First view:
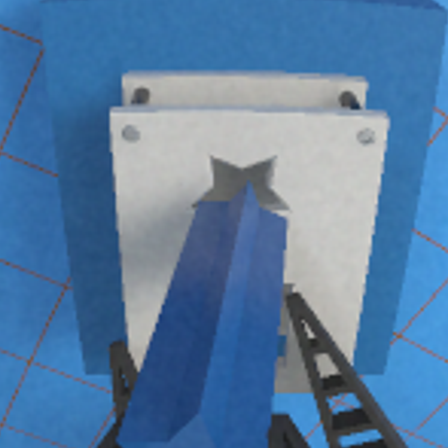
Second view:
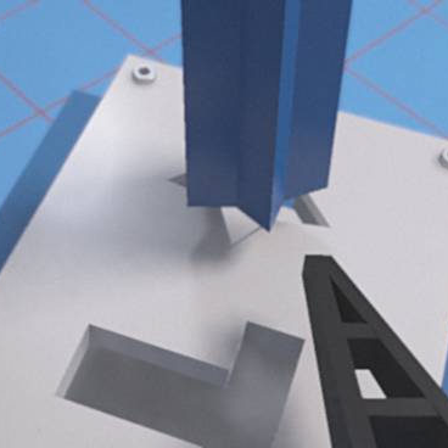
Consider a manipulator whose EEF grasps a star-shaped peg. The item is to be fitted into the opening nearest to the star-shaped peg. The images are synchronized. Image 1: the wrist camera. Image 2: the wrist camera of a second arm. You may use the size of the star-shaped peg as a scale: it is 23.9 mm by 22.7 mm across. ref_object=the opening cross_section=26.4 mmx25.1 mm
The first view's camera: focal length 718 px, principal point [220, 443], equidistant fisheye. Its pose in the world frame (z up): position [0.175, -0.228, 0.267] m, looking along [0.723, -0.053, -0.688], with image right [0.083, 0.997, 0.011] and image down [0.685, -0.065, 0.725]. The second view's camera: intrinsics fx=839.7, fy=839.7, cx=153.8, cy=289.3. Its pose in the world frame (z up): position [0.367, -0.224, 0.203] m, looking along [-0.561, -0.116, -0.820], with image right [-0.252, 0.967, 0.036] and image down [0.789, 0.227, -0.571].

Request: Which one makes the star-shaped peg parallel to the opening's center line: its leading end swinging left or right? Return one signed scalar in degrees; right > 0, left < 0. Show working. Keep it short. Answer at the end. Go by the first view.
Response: Leading end at [241, 222]
50 mm back along its center line: [220, 320]
If it were straight, that would be at [249, 337]
The difference has a component of 27.4 px left
At about 4.77 px/mm, that's 27.4 / 4.77 = 5.7 mm
Its back end leans asin(5.7 / 50) = 7° that way, so its leading end points right
=> -7
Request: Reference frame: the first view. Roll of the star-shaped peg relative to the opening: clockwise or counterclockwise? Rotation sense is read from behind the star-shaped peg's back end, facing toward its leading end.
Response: counterclockwise
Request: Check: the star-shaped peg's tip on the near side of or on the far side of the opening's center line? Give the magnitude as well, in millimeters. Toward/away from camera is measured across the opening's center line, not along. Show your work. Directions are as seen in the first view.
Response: The first view: leading end at [241, 222], opening at [240, 196]
The second view: leading end at [252, 182], opening at [255, 184]
Let g be the gap along the axis, d the offset away from the first view's camera, and s the offset to the right in the first view
s ≈ -0.3 mm
In the first view it looks 7.1 mm out along the axis: 0.45 g + 0.89 d = 7.1
In the second view it looks 0.2 mm out along the axis: 0.68 g - 0.73 d - 0.03 s = 0.2
Solving: g = 5.7 mm, d = 5.1 mm
=> far side, 5.1 mm
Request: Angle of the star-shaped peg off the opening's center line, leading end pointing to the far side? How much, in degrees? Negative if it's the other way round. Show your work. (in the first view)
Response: Leading end at [241, 222]
50 mm back along its center line: [220, 320]
If it were straight, that would be at [249, 337]
The difference has a component of 17.1 px to the near side
At about 3.78 px/mm, that's 17.1 / 3.78 = 4.5 mm
Its back end leans asin(4.5 / 50) = 5° that way, so its leading end points to the far side
=> 5
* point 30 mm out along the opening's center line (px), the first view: [244, 253]
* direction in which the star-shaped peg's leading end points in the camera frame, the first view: [0.11, -0.66, 0.74]
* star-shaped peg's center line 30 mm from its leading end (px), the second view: [259, 22]
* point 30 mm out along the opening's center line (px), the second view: [282, 48]
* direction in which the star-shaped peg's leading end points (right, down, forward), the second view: [0.05, 0.66, 0.75]
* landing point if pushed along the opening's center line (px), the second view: [248, 204]
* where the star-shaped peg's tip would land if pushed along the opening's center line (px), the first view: [240, 212]
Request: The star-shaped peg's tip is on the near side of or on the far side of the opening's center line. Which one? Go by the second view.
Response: near side
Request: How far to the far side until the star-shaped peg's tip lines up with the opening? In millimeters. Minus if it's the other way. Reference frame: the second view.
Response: 5.0
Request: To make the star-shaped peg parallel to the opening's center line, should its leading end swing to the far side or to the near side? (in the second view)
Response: far side
